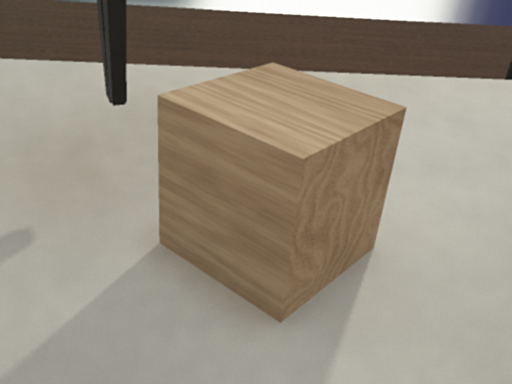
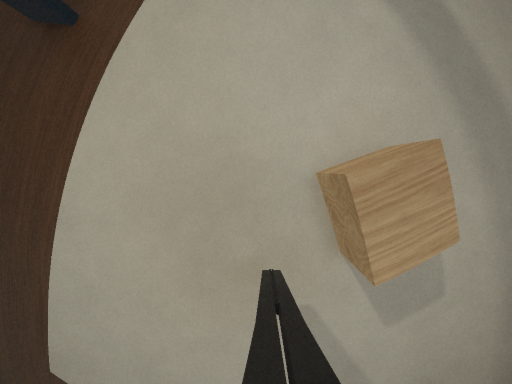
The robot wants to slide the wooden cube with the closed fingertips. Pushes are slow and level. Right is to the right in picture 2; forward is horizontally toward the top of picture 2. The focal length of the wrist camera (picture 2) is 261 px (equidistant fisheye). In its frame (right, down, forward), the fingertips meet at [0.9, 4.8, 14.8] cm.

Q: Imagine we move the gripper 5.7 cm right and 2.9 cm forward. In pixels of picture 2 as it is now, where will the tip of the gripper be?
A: [365, 223]

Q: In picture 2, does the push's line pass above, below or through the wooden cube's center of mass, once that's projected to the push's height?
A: Through it

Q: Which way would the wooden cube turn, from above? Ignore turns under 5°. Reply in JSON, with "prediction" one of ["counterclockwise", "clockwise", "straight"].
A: {"prediction": "straight"}

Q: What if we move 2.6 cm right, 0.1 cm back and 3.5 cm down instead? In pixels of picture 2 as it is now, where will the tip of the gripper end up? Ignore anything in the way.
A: [304, 256]

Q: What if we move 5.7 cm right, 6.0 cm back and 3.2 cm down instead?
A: [338, 322]

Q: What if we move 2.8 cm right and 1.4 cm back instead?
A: [316, 293]
